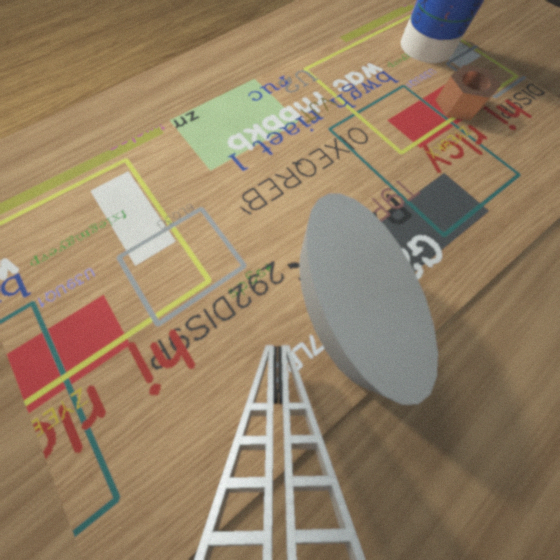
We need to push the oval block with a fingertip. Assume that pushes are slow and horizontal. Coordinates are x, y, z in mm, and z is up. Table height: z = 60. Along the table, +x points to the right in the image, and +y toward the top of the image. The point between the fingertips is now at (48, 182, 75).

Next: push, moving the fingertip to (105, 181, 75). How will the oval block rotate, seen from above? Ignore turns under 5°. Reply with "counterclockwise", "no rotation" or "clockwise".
counterclockwise

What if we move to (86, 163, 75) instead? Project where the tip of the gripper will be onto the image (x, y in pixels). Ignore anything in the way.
(358, 390)

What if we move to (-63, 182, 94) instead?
(2, 348)

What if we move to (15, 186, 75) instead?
(210, 339)

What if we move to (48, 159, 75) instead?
(277, 399)
